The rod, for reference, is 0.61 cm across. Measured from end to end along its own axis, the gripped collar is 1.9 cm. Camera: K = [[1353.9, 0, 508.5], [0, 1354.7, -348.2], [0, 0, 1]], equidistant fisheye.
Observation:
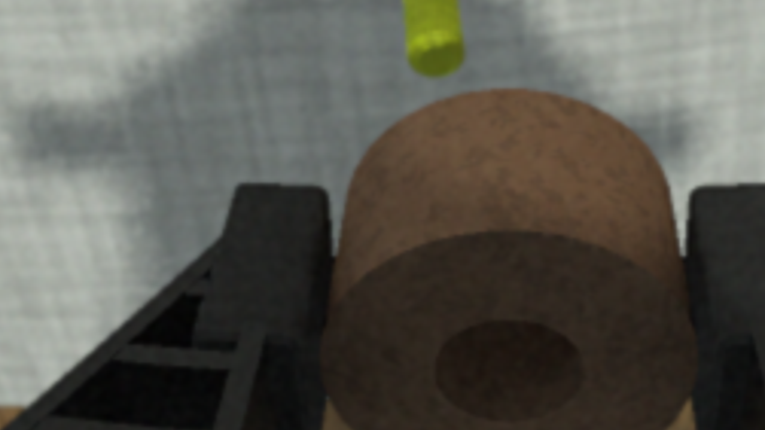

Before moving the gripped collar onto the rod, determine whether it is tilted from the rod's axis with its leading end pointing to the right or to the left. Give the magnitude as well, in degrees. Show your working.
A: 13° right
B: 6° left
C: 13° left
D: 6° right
Leading end at [508, 221]
10 mm back along its center line: [508, 294]
If it were straight, that would be at [521, 300]
The difference has a component of 12.0 px to the left
At about 12.22 px/mm, that's 12.0 / 12.22 = 1.0 mm
Its back end leans asin(1.0 / 10) = 6° that way, so its leading end points to the right
Final answer: D

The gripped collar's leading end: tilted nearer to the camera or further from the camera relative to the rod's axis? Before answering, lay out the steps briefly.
Leading end at [508, 221]
10 mm back along its center line: [508, 294]
If it were straight, that would be at [521, 300]
The difference has a component of 7.2 px nearer to the camera
At about 8.14 px/mm, that's 7.2 / 8.14 = 0.9 mm
Its back end leans asin(0.9 / 10) = 5° that way, so its leading end points further from the camera
Final answer: further
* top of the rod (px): [436, 61]
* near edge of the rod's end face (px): [434, 47]
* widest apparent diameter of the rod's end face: 35 px
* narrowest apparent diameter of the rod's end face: 28 px
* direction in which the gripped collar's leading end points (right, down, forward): [0.00, -0.24, 0.97]
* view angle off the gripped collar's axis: 38°
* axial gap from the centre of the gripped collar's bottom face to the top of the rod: 25.2 mm
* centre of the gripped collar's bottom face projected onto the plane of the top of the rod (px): [483, 58]
